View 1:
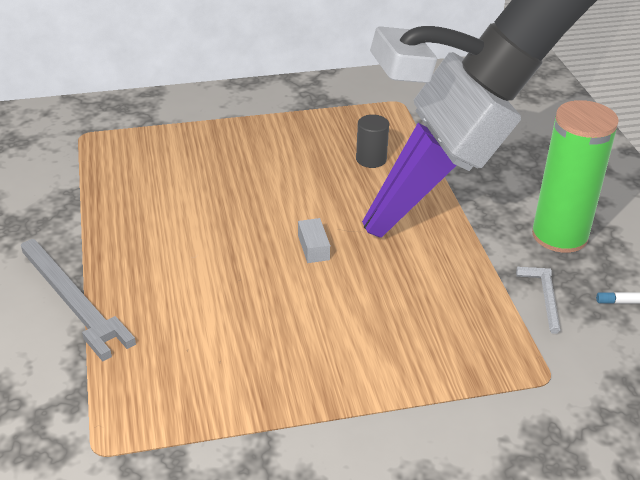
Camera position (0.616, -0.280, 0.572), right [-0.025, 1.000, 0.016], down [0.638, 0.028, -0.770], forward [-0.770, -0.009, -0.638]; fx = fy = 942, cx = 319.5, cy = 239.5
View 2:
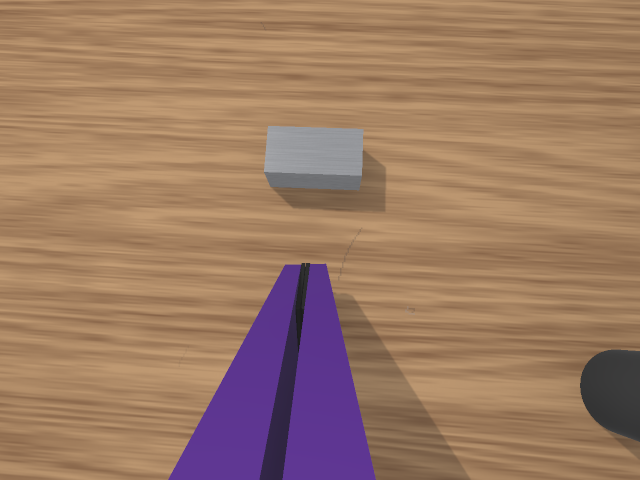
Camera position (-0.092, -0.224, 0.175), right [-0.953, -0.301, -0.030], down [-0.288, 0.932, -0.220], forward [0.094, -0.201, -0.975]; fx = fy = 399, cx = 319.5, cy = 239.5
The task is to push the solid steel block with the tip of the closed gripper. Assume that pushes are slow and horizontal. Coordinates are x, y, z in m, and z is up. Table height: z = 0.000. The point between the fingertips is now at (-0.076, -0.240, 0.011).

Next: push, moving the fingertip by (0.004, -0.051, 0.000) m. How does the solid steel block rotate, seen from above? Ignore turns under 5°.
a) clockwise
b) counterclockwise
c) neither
b
